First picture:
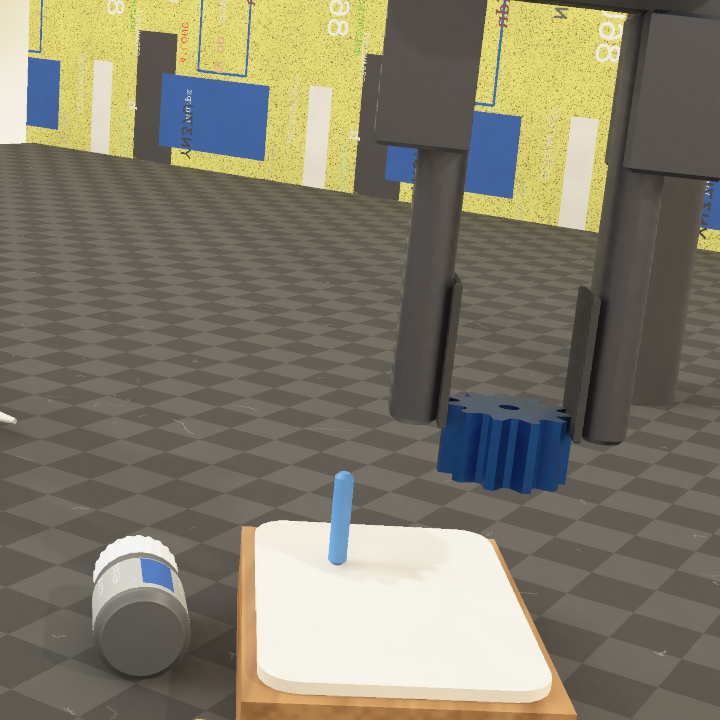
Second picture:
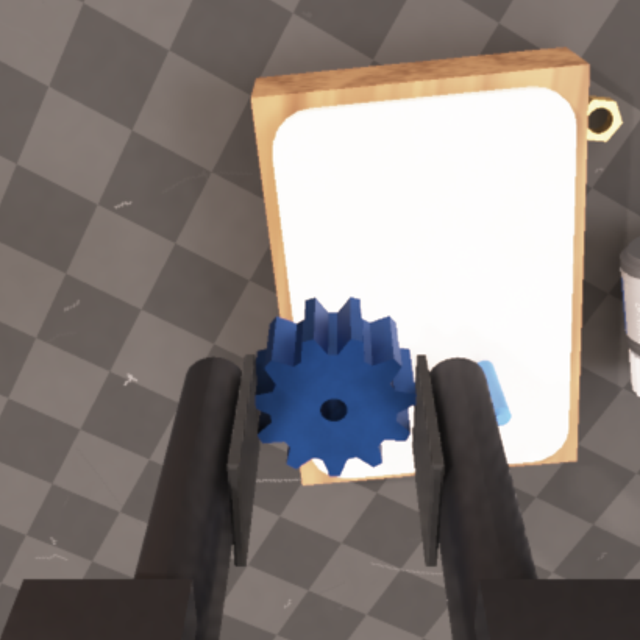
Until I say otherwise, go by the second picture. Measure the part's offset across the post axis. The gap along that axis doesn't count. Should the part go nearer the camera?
No

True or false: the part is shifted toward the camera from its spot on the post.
True

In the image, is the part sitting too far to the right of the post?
No

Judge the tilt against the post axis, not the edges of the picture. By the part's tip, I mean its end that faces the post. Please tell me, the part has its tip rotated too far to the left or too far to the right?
Too far to the right.

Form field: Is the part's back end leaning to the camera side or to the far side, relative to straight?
The back end leans 3° to the far side.

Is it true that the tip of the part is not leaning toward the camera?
No

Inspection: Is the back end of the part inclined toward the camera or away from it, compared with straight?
The back end is inclined 3° away from the camera.
